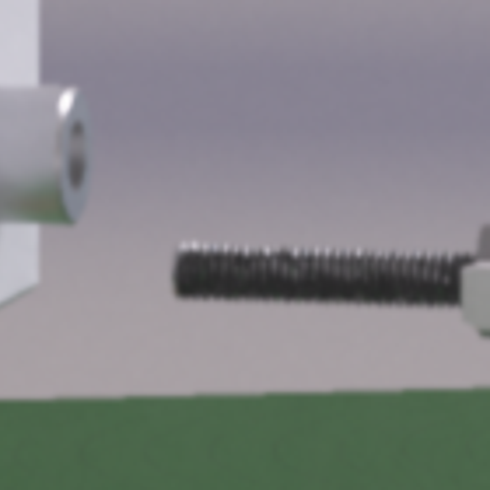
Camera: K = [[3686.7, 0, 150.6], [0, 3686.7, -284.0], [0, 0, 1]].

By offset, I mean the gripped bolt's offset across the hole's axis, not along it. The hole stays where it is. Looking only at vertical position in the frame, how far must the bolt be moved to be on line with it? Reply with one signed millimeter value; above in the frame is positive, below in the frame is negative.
+9.7 mm
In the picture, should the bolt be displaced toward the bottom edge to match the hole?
No
